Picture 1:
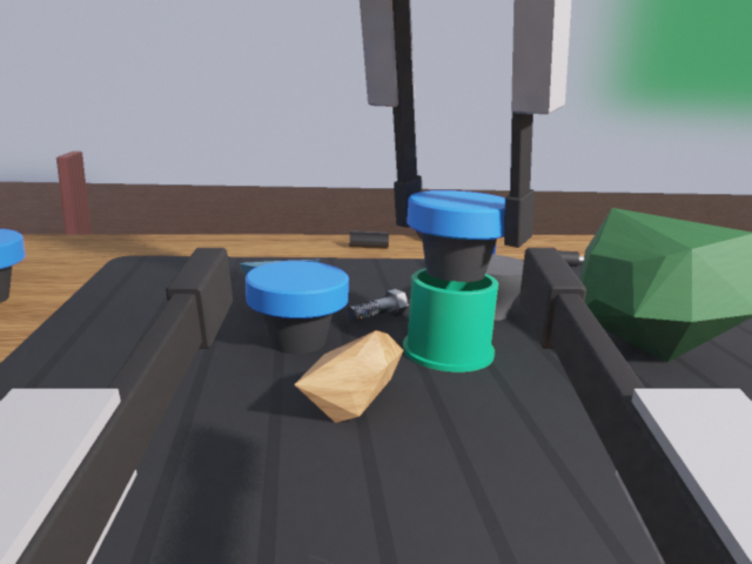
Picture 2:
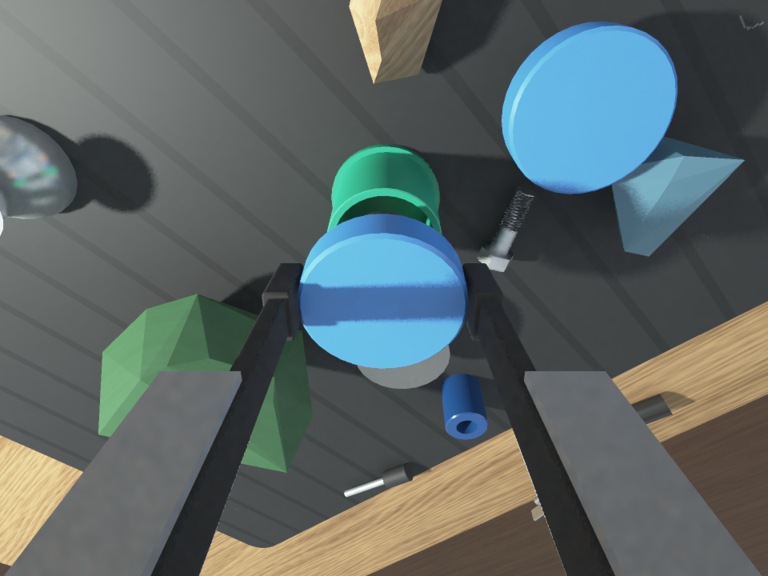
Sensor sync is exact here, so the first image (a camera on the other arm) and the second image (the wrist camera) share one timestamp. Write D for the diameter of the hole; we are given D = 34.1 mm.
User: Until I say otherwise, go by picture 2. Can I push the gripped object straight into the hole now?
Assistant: Yes. It's lined up and straight, so push it straight in.

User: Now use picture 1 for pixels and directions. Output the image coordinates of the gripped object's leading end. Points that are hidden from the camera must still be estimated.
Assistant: [455, 272]

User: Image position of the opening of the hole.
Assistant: [454, 278]

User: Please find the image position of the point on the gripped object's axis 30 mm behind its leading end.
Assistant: [461, 207]

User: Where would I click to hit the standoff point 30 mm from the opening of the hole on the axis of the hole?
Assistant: [460, 214]

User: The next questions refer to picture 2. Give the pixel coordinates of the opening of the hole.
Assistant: [384, 242]

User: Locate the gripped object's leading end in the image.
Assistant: [384, 247]

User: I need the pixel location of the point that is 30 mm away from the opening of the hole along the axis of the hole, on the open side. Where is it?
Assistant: [382, 296]

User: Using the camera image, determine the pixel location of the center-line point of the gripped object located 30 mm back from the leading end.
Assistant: [382, 302]

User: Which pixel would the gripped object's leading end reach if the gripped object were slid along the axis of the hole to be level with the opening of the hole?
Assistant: [384, 242]

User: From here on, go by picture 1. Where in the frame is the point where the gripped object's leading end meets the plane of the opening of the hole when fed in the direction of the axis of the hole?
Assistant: [454, 278]
